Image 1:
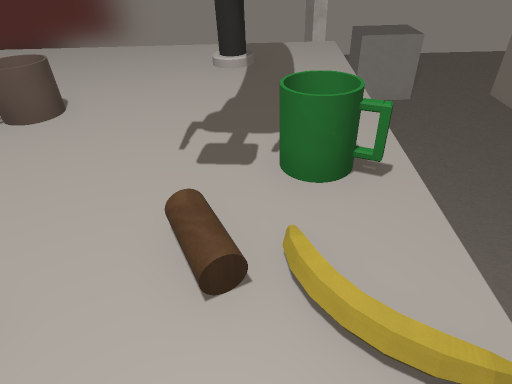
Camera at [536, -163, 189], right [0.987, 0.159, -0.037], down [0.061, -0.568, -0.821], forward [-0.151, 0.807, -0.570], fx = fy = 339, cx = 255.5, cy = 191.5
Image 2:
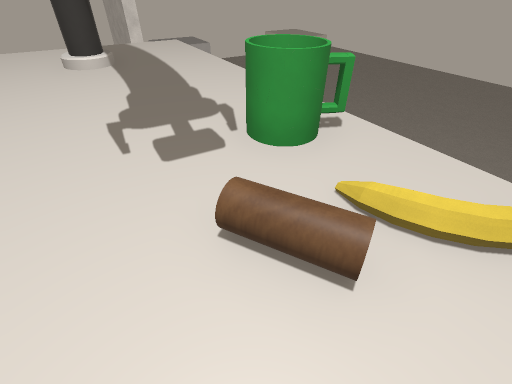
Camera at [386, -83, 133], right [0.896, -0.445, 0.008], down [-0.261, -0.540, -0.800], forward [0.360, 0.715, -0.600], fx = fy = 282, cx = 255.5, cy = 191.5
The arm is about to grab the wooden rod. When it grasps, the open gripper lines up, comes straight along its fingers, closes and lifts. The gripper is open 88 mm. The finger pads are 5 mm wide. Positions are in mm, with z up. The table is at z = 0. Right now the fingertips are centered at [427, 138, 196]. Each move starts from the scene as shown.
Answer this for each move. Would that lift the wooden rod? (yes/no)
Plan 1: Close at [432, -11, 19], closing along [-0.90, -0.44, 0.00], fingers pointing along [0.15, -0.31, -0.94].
no
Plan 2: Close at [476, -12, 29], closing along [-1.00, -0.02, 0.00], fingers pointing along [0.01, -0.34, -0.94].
no
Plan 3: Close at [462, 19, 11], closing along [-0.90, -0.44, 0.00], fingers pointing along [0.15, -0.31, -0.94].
yes
